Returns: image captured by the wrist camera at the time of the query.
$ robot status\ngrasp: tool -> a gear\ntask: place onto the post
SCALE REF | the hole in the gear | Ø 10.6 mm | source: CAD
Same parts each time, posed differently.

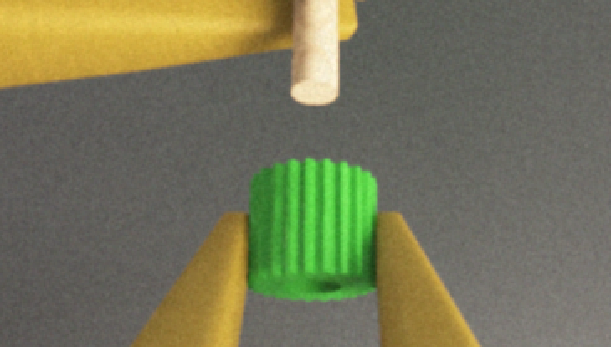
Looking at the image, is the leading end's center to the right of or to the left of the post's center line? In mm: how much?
0 mm
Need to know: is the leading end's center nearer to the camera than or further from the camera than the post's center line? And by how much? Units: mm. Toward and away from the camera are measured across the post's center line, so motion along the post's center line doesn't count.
0 mm
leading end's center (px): [313, 184]
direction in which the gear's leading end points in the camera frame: [-0.01, -0.95, 0.31]
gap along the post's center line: 19 mm

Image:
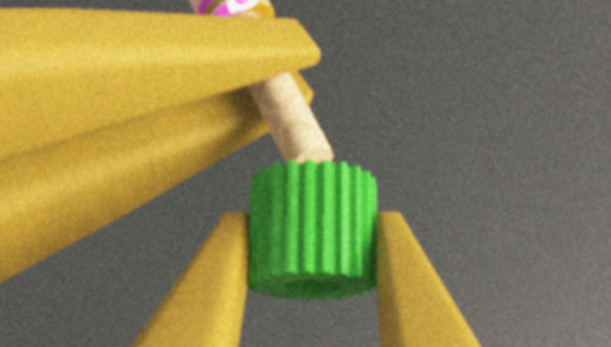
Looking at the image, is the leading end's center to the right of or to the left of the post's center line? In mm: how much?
2 mm left
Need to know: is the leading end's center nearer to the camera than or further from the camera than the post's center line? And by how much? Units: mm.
4 mm nearer
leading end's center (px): [313, 184]
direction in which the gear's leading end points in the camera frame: [-0.01, -0.95, 0.31]
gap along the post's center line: 6 mm

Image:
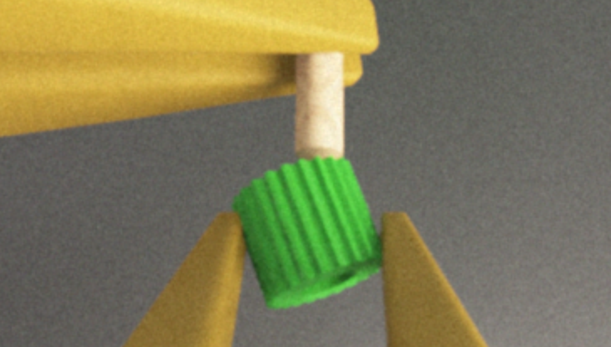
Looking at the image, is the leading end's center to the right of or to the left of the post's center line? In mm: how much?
5 mm left
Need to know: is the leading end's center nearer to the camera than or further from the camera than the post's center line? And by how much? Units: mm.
1 mm nearer
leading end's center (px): [291, 186]
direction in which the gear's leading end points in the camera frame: [-0.36, -0.90, 0.25]
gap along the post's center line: 7 mm

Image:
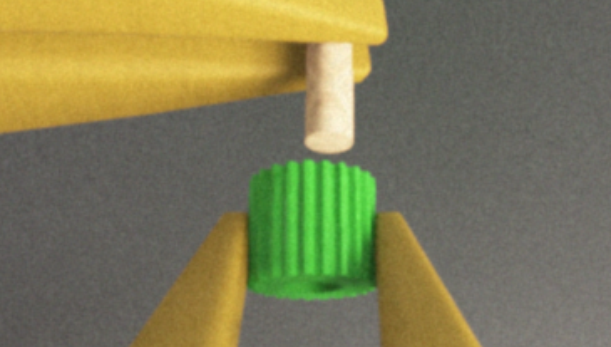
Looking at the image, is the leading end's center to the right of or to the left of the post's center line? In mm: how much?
3 mm left
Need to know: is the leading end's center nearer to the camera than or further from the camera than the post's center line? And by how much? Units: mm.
0 mm
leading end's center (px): [312, 184]
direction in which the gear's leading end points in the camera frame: [-0.02, -0.96, 0.29]
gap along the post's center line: 8 mm

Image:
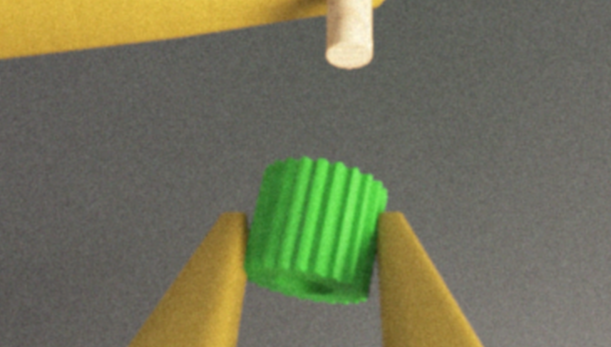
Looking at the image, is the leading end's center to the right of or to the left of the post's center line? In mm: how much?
5 mm left
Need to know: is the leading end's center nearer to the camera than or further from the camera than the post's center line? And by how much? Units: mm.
1 mm nearer
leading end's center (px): [325, 185]
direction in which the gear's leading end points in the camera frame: [0.18, -0.93, 0.32]
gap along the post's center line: 28 mm

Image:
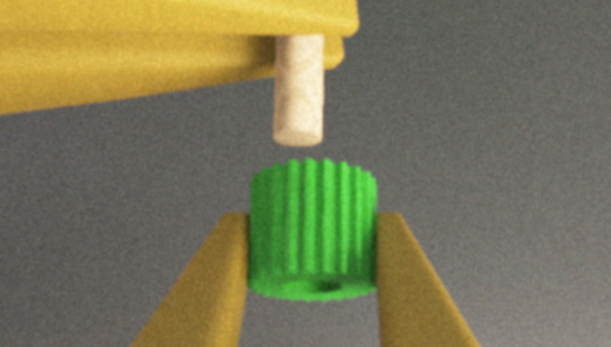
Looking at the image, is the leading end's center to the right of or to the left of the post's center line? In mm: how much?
3 mm right
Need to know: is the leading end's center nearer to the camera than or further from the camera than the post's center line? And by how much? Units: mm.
0 mm
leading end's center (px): [313, 184]
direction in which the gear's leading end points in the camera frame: [-0.01, -0.95, 0.31]
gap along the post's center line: 9 mm

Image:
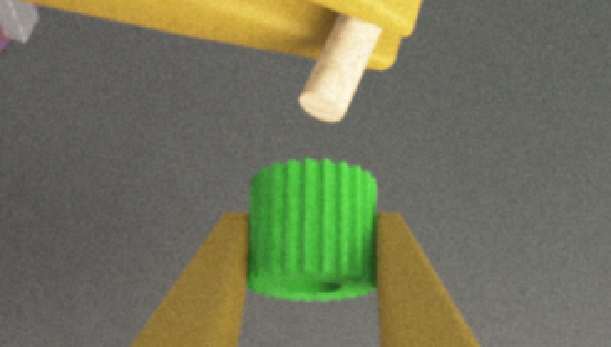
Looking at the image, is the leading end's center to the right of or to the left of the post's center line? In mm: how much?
5 mm right
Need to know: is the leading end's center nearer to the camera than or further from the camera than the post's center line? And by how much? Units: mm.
2 mm nearer
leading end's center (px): [313, 184]
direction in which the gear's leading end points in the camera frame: [-0.01, -0.95, 0.31]
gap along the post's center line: 16 mm

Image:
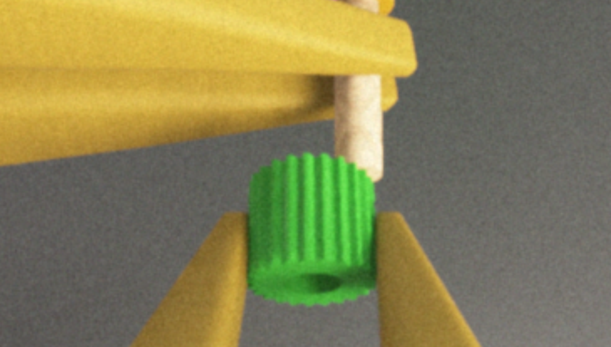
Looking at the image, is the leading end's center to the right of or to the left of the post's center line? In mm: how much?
9 mm left
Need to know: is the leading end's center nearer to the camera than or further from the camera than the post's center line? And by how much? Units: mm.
1 mm nearer
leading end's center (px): [311, 186]
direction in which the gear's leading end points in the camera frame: [-0.04, -0.90, 0.43]
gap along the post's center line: 3 mm
